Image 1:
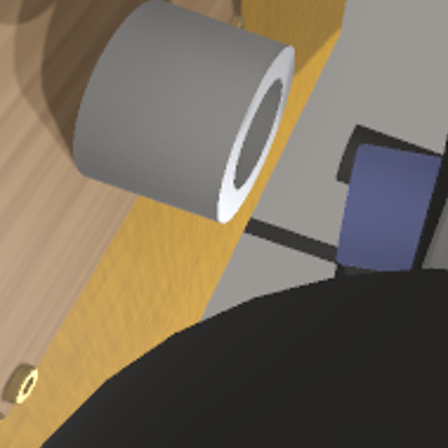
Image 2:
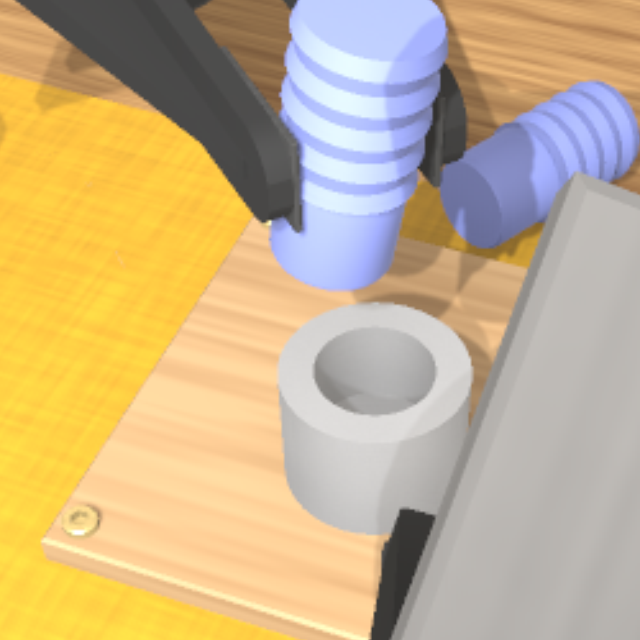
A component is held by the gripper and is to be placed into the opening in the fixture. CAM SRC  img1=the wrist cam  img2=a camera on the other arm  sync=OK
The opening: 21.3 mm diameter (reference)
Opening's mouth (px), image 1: [259, 133]
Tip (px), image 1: [347, 202]
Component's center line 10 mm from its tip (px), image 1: [406, 212]
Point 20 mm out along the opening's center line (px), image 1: [364, 170]
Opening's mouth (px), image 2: [374, 370]
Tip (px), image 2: [331, 249]
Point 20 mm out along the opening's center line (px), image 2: [375, 280]
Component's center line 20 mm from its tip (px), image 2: [349, 146]
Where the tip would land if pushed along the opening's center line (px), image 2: [333, 338]
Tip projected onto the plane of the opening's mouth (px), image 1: [236, 164]

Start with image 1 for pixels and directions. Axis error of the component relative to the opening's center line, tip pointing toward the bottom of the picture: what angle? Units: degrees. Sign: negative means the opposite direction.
9

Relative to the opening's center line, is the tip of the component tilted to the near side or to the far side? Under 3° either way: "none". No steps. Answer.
none

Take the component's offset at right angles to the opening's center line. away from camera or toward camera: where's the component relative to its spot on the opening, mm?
toward camera, 8.6 mm
